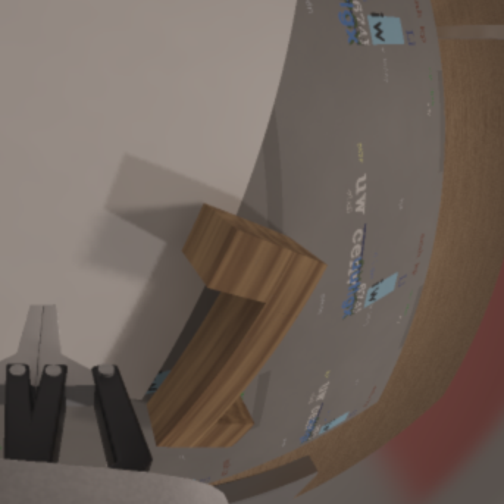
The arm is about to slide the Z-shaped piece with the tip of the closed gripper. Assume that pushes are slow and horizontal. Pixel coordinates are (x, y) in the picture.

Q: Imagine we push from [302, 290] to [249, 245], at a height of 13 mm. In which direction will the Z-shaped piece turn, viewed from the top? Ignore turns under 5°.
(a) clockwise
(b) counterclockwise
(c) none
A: b
